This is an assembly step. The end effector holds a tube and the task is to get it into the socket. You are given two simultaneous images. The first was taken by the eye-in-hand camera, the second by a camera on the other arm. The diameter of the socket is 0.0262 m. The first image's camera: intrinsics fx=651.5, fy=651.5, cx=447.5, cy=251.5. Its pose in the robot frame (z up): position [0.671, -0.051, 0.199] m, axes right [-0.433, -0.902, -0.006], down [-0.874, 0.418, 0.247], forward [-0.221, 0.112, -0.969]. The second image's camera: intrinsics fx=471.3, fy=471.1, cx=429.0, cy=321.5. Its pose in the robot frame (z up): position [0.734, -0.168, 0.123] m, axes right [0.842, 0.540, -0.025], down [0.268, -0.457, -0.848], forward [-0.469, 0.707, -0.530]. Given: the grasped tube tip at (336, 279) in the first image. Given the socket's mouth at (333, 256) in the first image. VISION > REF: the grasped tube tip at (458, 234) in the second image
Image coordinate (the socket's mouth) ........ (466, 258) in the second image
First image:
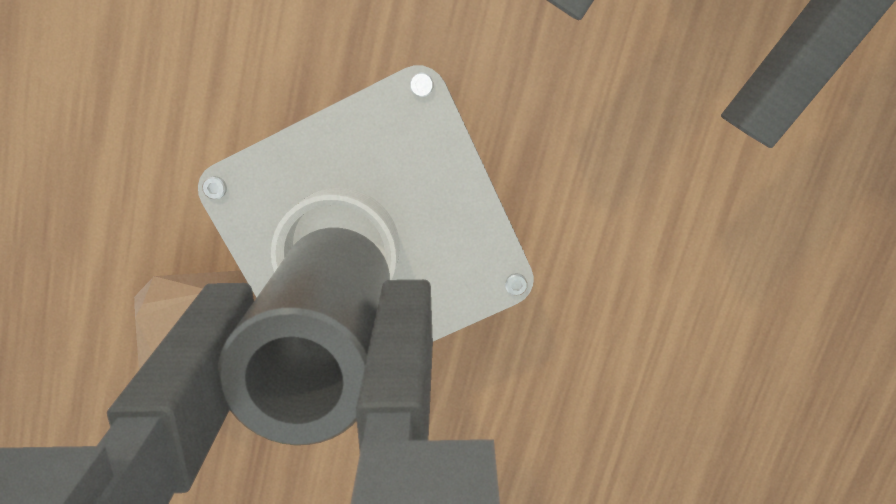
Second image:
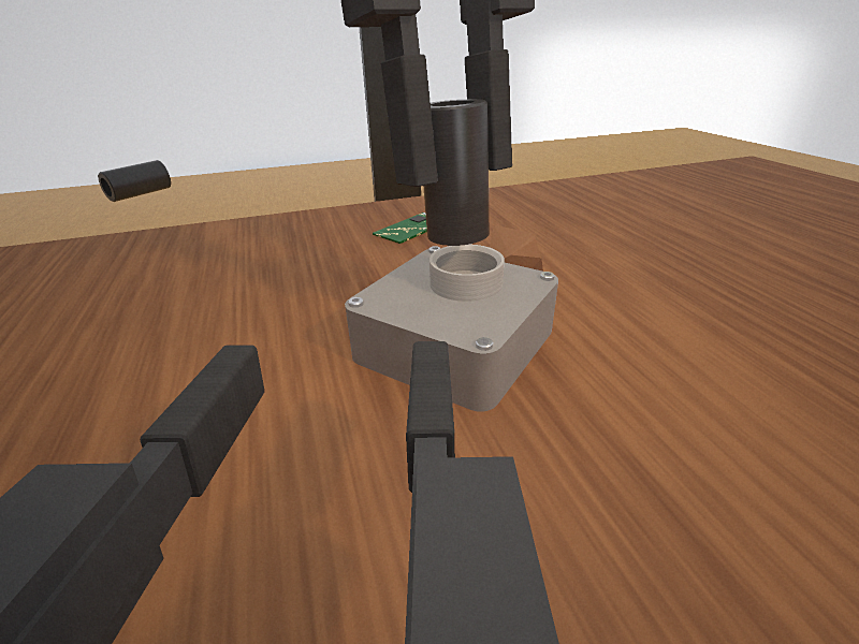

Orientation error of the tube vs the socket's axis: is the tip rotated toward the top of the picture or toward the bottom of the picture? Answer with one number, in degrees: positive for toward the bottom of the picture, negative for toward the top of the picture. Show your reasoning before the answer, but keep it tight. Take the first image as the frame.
Tip at (336, 279)
30 mm back along its center line: (314, 331)
If it were straight, that would be at (310, 323)
The difference has a component of 8.0 px toward the bottom of the picture
At about 4.81 px/mm, that's 8.0 / 4.81 = 1.7 mm
Its back end leans asin(1.7 / 30) = 3° that way, so its tip points toward the top of the picture
So: -3
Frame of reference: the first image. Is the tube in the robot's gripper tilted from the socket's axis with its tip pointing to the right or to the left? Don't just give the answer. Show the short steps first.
Tip at (336, 279)
30 mm back along its center line: (314, 331)
If it were straight, that would be at (310, 323)
The difference has a component of 4.4 px to the right
At about 5.1 px/mm, that's 4.4 / 5.1 = 0.9 mm
Its back end leans asin(0.9 / 30) = 2° that way, so its tip points to the left
So: Left
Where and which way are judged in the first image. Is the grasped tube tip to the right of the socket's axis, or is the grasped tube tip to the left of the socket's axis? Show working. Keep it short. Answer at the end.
Tip at (336, 279), socket at (333, 256)
Gap along the axis ≈ 10.7 mm
Pushed straight in, it lands at (343, 267)
Its miss has a component of 9.7 px to the right
Scale that way ≈ 3.91 px/mm
Offset = 9.7 / 3.91 = 2.5 mm
So: Right
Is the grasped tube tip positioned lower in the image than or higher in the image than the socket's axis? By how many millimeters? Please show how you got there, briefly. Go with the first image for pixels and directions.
Tip at (336, 279), socket at (333, 256)
Gap along the axis ≈ 10.7 mm
Pushed straight in, it lands at (343, 267)
Its miss has a component of 10.4 px toward the bottom of the picture
Scale that way ≈ 3.78 px/mm
Offset = 10.4 / 3.78 = 2.8 mm
So: Lower, 2.8 mm
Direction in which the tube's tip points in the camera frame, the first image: [-0.02, -0.30, 0.95]
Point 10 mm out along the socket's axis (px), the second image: (467, 236)
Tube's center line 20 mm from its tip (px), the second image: (455, 186)
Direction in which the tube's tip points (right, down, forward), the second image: [0.08, 0.86, 0.50]
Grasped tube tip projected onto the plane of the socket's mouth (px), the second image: (458, 258)
